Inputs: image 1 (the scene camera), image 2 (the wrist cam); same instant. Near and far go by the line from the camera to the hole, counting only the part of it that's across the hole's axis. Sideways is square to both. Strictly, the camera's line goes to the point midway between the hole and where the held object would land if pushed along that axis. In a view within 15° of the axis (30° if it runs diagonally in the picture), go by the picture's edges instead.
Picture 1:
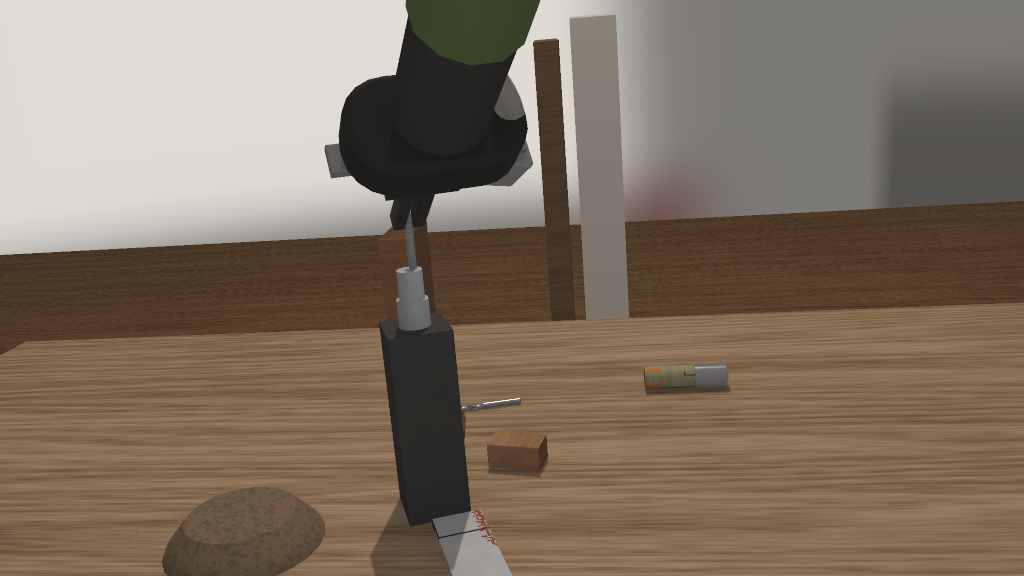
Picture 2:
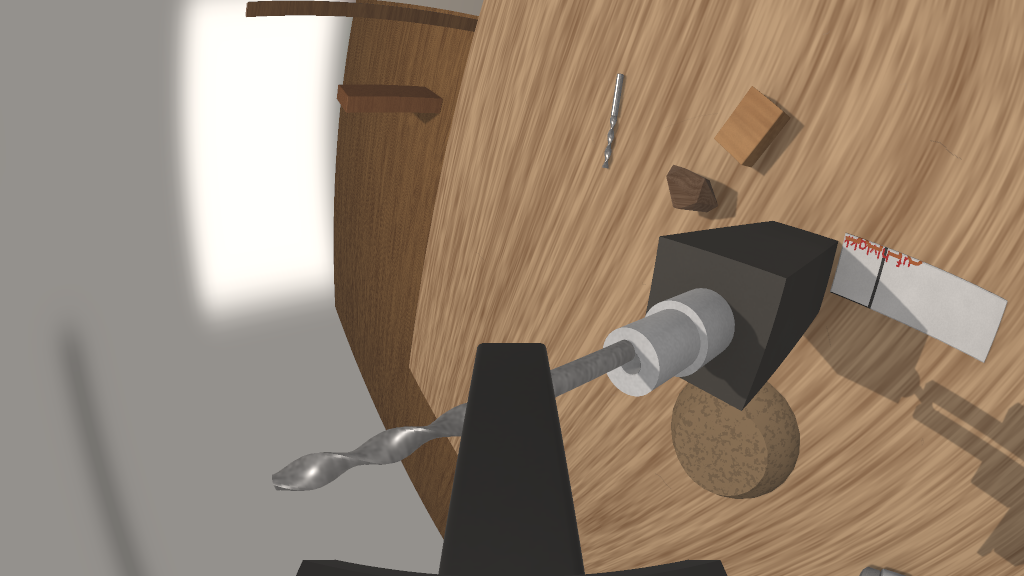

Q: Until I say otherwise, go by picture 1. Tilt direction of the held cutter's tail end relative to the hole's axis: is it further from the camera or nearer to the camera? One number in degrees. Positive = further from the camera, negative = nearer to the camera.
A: 0

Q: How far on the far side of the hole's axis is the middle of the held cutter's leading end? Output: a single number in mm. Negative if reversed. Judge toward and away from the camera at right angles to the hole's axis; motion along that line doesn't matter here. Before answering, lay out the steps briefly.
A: Picture 1: leading end at [413, 268], hole at [409, 269]
Picture 2: leading end at [627, 349], hole at [629, 362]
Let g be the gap along the axis, d the offset away from picture 1's camera, and s the offset to the right in picture 1
s ≈ 2.5 mm
In picture 1 it looks 0.5 mm out along the axis: 0.97 g + 0.24 d = 0.5
In picture 2 it looks -2.6 mm across the axis (down is positive): -0.83 d - 0.56 s = -2.6
Solving: g = 0.2 mm, d = 1.4 mm
Final answer: 1.4

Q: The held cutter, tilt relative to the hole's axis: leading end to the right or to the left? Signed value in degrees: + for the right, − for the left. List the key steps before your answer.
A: Leading end at [413, 268]
20 mm back along its center line: [409, 235]
If it were straight, that would be at [409, 235]
The difference has a component of 0.0 px to the right
At about 1.71 px/mm, that's 0.0 / 1.71 = 0.0 mm
Its tail end leans asin(0.0 / 20) = 0° that way
Final answer: 0

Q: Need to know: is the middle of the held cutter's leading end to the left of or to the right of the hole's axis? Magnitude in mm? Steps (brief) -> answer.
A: Leading end at [413, 268], hole at [409, 269]
Gap along the axis ≈ 0.1 mm
Pushed straight in, it lands at [413, 268]
Its miss has a component of 4.2 px to the right
Scale that way ≈ 1.7 px/mm
Offset = 4.2 / 1.7 = 2.5 mm
Final answer: right, 2.5 mm

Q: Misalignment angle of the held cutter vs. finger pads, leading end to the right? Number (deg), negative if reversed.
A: 0
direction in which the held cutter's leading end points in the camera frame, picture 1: [0.08, 0.96, 0.27]
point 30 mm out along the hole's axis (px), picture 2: [515, 416]
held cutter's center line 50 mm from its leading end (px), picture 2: [395, 444]
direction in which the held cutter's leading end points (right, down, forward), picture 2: [0.80, -0.18, 0.57]
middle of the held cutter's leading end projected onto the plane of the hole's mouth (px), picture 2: [627, 349]
